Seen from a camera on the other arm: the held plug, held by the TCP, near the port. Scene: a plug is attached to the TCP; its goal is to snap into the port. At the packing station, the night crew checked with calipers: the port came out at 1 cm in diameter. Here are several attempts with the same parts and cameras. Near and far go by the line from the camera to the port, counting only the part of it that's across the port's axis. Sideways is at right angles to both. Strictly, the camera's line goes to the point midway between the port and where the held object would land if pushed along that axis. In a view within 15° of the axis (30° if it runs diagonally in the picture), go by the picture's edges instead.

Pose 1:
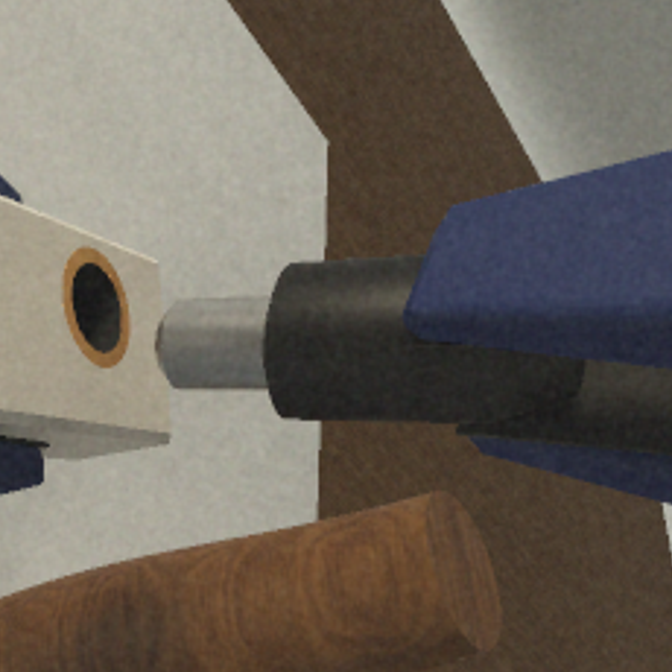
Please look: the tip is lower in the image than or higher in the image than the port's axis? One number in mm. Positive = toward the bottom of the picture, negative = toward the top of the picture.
+5.8
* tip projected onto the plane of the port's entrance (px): x=108, y=359

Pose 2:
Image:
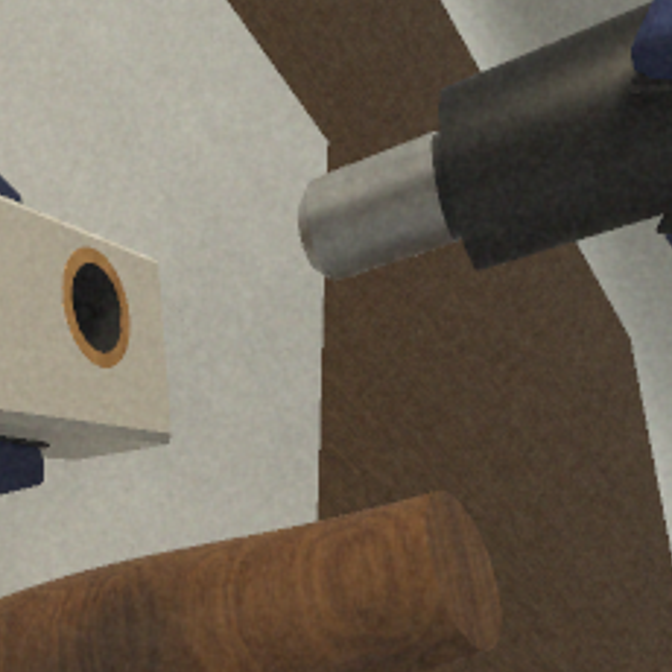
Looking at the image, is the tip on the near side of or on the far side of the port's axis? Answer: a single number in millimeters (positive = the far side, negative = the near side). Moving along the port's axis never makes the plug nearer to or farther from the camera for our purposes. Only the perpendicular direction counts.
-1.9
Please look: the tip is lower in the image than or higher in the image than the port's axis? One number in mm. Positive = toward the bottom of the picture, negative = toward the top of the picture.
-1.1
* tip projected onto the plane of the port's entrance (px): x=86, y=301

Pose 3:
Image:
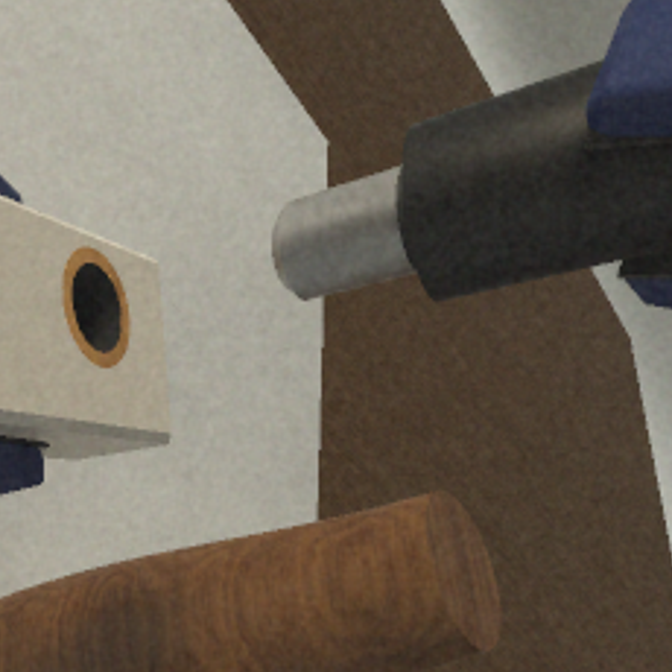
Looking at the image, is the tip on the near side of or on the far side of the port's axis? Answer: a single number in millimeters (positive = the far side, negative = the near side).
0.0
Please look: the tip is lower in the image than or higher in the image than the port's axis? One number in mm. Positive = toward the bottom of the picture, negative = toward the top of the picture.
0.0
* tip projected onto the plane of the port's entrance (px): x=97, y=308

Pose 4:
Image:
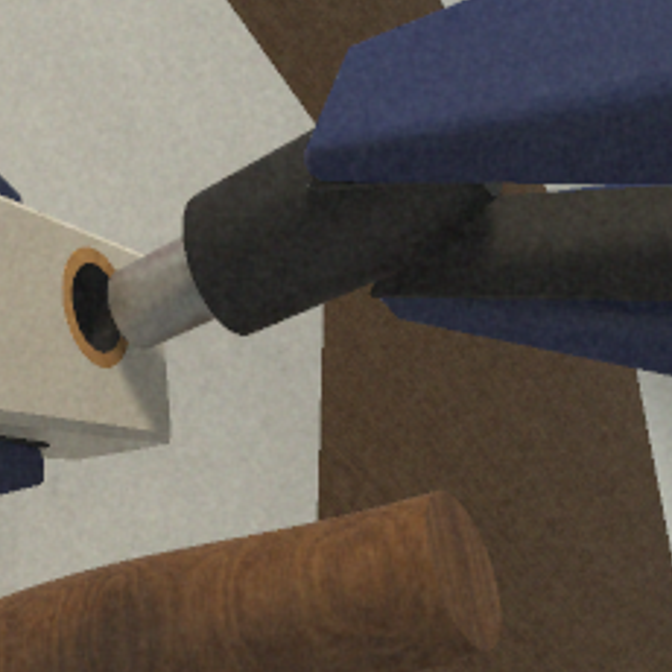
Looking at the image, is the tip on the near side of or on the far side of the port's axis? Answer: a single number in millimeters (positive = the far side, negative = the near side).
+3.7
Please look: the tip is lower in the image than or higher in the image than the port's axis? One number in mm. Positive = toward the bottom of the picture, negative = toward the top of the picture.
+1.4
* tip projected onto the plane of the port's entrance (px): x=116, y=316
